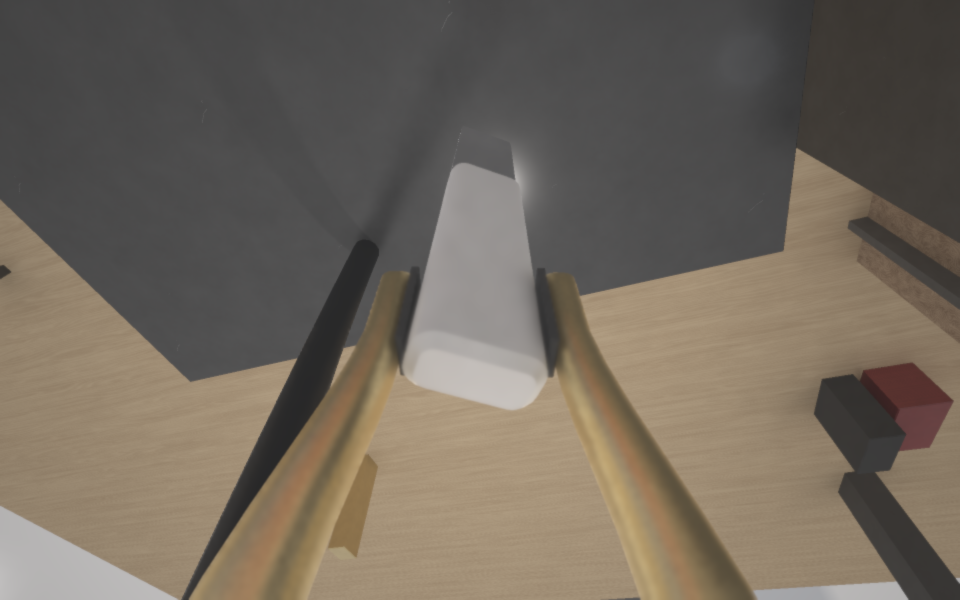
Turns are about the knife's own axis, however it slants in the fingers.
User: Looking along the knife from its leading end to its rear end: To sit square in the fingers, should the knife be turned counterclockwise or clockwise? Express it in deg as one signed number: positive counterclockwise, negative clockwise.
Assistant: -18

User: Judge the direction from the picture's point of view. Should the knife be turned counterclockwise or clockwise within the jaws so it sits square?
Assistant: Counterclockwise

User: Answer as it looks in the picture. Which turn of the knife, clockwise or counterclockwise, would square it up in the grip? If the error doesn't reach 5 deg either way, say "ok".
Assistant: Counterclockwise
